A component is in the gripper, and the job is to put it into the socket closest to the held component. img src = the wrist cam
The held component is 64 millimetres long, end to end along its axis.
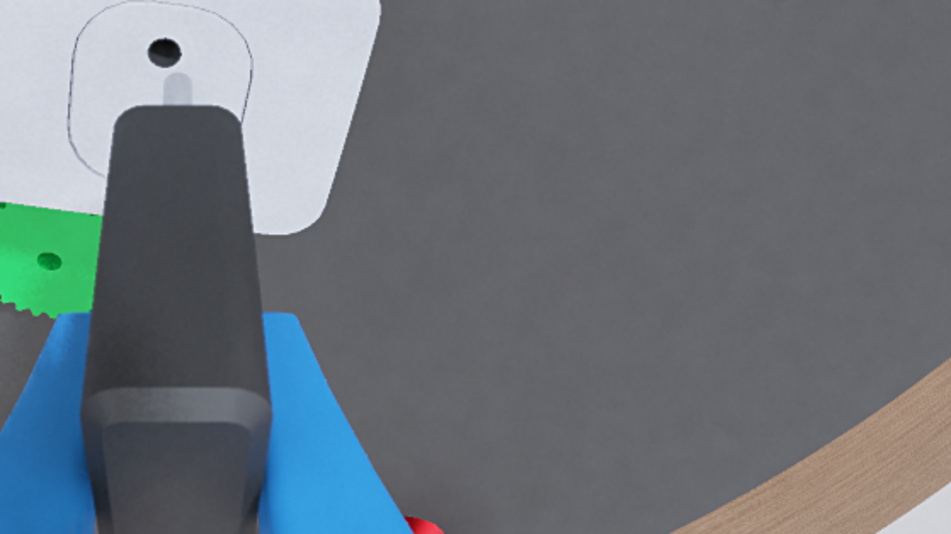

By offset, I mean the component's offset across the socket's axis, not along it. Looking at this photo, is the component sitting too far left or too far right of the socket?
It's sitting too far right.
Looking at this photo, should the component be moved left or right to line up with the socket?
It should be moved left.
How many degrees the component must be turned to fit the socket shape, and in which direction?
8° clockwise
